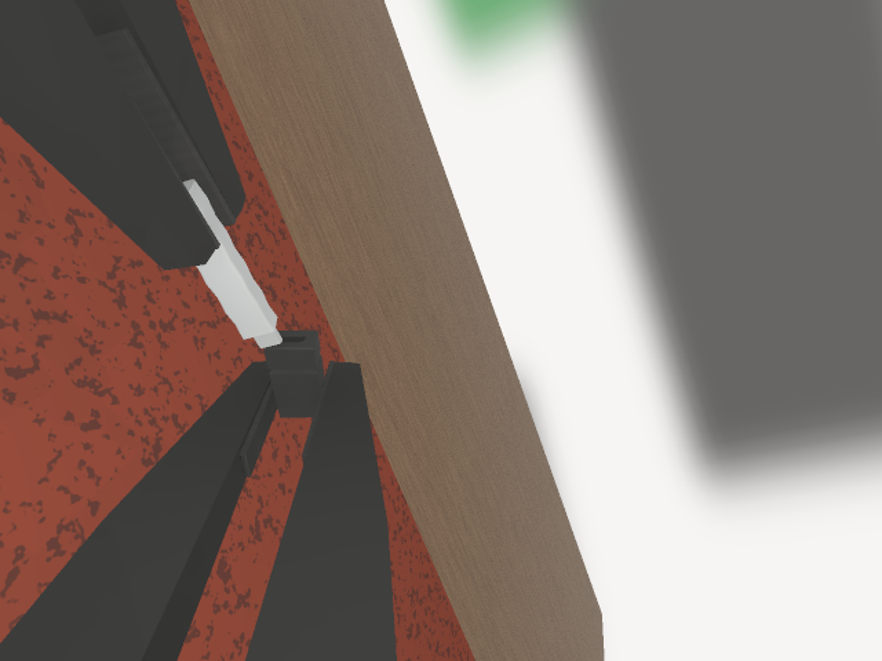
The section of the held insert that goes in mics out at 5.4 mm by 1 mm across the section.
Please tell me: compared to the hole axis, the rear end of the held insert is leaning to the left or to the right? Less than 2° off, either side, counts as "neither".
left

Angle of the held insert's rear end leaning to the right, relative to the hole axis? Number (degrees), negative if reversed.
-15

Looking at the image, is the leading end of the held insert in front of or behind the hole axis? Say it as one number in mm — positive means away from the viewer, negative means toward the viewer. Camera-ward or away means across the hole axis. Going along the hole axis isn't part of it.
-2

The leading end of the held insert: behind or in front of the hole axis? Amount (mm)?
2 mm in front

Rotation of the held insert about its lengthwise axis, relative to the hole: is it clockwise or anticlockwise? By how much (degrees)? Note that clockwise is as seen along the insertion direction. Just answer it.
3° anticlockwise

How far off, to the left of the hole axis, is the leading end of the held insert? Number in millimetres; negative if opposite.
+4

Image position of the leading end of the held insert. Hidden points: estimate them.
(270, 344)

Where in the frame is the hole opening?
(290, 338)

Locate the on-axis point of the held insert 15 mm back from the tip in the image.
(237, 290)

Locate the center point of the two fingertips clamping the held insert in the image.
(212, 237)

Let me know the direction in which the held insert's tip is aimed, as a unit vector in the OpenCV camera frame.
[0.23, 0.71, 0.66]

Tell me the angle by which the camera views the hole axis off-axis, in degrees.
50

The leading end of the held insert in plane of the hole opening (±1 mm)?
yes

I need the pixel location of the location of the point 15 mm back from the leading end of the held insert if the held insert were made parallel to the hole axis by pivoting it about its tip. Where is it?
(257, 287)

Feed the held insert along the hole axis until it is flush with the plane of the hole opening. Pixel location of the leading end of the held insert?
(271, 347)
